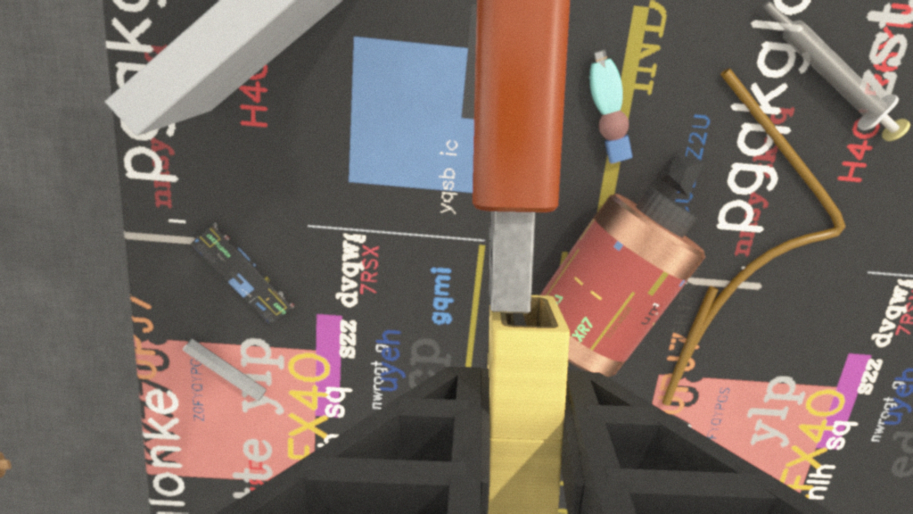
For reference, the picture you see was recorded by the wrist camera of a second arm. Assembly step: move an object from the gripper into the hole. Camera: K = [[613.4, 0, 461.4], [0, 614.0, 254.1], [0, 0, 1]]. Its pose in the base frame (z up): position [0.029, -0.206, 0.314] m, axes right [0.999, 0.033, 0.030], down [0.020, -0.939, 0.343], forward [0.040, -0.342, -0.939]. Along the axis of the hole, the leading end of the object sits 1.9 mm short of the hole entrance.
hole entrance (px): (526, 311)
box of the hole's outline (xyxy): [503, 297, 553, 327]
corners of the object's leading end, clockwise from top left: (488, 283), (522, 284), (530, 313), (490, 312)
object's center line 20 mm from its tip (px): (514, 132)
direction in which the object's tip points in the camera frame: [-0.02, 0.97, 0.24]
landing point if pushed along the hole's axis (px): (507, 312)
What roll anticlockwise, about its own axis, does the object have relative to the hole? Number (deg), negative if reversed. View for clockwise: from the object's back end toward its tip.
1
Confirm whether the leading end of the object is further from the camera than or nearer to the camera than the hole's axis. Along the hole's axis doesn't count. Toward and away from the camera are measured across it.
nearer
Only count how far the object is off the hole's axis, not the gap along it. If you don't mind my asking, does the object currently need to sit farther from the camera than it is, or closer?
farther
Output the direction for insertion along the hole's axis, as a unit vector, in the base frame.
[0.00, -0.99, 0.16]
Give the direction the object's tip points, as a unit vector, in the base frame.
[0.01, -0.99, 0.11]
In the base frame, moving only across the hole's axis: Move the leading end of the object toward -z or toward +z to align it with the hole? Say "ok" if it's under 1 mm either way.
ok
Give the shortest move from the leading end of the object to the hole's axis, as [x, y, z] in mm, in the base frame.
[2.5, -0.1, -0.6]
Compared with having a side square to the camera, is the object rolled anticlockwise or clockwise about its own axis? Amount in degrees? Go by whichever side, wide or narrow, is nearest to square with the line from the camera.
4° anticlockwise
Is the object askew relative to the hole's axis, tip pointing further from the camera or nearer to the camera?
further
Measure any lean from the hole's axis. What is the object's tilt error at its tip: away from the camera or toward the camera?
The tip is off by 3° away from the camera.
